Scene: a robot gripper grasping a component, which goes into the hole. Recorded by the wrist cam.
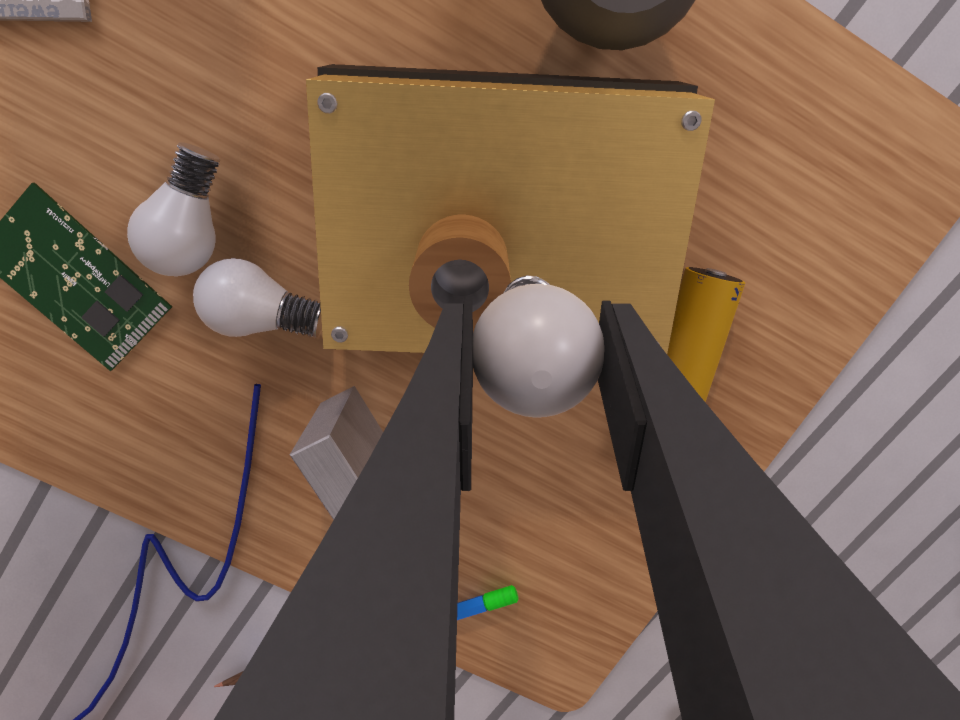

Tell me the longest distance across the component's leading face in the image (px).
54 px
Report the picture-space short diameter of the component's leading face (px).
51 px
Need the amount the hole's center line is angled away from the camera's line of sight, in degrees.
20°
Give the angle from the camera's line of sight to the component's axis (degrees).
20°
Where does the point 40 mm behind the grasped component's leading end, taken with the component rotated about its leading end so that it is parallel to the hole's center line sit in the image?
(542, 376)
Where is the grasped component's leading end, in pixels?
(529, 301)
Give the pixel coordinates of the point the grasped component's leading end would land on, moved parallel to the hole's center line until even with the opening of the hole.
(526, 287)
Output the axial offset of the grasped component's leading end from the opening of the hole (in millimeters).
10 mm
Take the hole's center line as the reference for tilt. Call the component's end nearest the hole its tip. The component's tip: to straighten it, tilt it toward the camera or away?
Toward, by 2°.
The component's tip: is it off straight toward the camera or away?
Away, by 2°.
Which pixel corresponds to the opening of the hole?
(460, 287)
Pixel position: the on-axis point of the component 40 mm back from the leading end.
(540, 370)
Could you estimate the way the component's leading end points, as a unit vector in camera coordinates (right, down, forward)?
[0.01, -0.41, 0.91]
